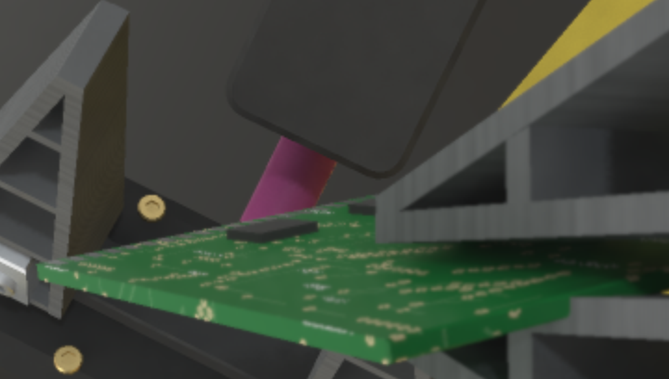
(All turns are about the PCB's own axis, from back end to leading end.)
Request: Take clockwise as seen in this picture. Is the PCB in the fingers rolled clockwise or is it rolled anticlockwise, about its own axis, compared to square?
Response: anticlockwise
